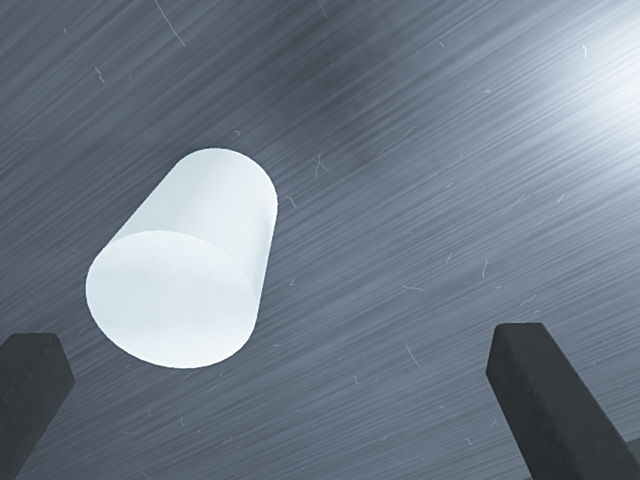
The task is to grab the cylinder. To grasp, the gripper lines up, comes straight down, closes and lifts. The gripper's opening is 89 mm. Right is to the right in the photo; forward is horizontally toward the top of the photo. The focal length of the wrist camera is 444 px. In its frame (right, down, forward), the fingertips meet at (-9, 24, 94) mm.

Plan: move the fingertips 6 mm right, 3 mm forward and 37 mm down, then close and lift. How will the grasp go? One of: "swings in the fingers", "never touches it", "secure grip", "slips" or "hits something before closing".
hits something before closing

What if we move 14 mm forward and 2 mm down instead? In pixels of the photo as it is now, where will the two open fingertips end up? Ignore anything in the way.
(54, 295) and (496, 285)
